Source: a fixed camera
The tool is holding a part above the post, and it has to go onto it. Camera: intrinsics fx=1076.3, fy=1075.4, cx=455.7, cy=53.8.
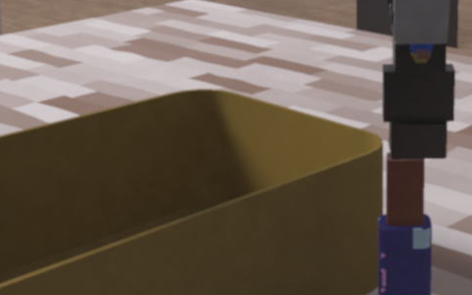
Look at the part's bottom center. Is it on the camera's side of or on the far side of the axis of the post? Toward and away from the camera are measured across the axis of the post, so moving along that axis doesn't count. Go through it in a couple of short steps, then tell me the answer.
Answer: Bottom at [417, 152], post at [405, 156]
Gap along the axis ≈ 13.2 mm
Pushed straight on, it lands at [417, 187]
Its miss has a component of 31.4 px towards the camera
Scale that way ≈ 0.96 px/mm
Offset = 31.4 / 0.96 = 32.7 mm
Answer: Camera's side

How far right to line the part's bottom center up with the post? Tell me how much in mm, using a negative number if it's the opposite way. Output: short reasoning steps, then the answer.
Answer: Bottom at [417, 152], post at [405, 156]
Gap along the axis ≈ 13.2 mm
Pushed straight on, it lands at [417, 187]
Its miss has a component of 11.9 px right
Scale that way ≈ 2.73 px/mm
Offset = 11.9 / 2.73 = 4.4 mm
Answer: -4.4

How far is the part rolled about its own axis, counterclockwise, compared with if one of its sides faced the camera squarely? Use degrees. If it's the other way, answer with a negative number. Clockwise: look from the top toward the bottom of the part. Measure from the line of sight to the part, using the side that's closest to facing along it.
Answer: 5

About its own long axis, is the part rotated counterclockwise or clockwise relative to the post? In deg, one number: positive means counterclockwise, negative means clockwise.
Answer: 1

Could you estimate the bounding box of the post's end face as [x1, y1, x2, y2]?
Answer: [386, 151, 424, 160]

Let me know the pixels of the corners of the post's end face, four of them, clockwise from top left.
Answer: [386, 152], [422, 151], [424, 160], [387, 160]

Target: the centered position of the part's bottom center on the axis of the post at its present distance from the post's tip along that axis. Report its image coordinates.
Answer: [405, 123]
